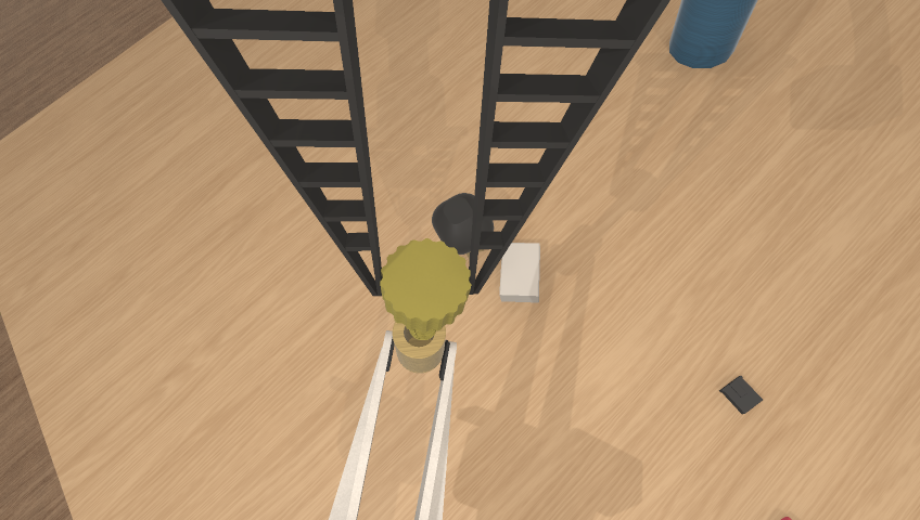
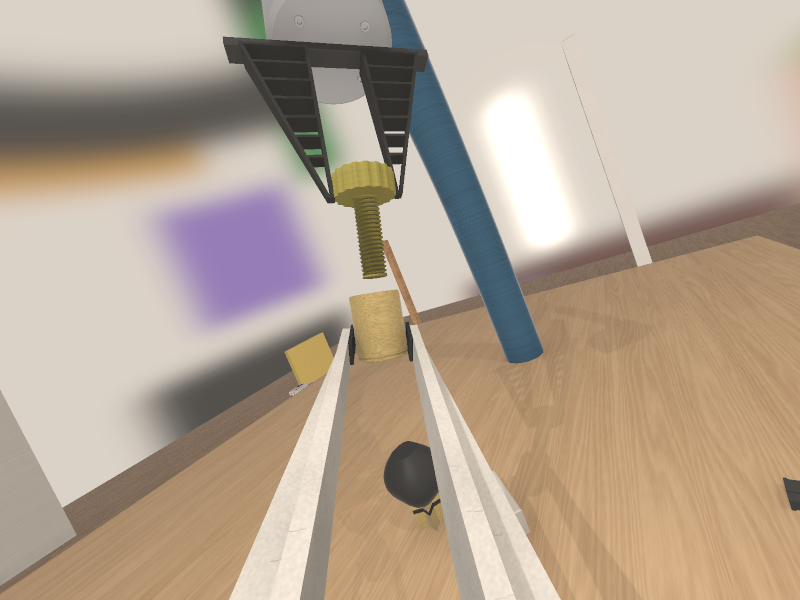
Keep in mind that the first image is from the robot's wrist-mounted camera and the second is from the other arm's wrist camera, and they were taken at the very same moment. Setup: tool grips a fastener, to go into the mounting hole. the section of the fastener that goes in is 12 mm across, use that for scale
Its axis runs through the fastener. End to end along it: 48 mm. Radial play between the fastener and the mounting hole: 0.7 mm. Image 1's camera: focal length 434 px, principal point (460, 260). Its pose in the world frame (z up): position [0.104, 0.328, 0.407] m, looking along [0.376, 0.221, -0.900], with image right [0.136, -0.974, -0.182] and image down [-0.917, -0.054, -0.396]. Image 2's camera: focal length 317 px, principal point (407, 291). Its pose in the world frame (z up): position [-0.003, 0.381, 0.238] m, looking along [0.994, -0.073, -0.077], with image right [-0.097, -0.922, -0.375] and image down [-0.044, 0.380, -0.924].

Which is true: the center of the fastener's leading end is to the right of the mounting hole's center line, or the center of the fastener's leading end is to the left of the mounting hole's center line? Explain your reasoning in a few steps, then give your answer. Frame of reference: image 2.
Tip at (375, 277), mounting hole at (373, 293)
Gap along the axis ≈ 7.2 mm
Pushed straight in, it lands at (377, 292)
Its miss has a component of 3.5 px right
Scale that way ≈ 2.19 px/mm
Offset = 3.5 / 2.19 = 1.6 mm
Answer: Right

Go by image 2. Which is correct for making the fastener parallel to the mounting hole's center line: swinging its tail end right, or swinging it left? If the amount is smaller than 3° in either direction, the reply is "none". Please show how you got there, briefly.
Tip at (375, 277)
30 mm back along its center line: (367, 213)
If it were straight, that would be at (365, 213)
The difference has a component of 2.1 px right
At about 2.17 px/mm, that's 2.1 / 2.17 = 1.0 mm
Its tail end leans asin(1.0 / 30) = 2° that way, so its tip points left
Answer: none
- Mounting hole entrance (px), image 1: (419, 331)
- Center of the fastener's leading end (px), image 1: (422, 327)
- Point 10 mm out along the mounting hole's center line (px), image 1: (418, 324)
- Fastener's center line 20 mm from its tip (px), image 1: (424, 309)
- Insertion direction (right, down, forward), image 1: [-0.06, 0.45, 0.89]
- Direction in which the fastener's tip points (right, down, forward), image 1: [-0.10, 0.46, 0.88]
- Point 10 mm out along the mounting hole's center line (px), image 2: (370, 271)
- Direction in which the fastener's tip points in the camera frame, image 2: [0.12, 0.99, -0.05]
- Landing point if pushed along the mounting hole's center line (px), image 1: (423, 332)
